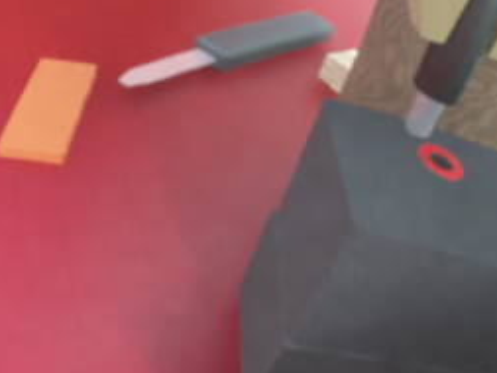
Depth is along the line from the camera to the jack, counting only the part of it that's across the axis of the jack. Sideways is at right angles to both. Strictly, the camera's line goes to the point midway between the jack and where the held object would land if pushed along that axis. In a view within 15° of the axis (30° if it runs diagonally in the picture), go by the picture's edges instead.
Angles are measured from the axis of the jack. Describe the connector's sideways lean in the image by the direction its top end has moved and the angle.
Left, 2°
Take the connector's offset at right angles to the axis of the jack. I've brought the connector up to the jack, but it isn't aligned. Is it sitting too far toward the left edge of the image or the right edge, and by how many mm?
The left edge, 7.5 mm
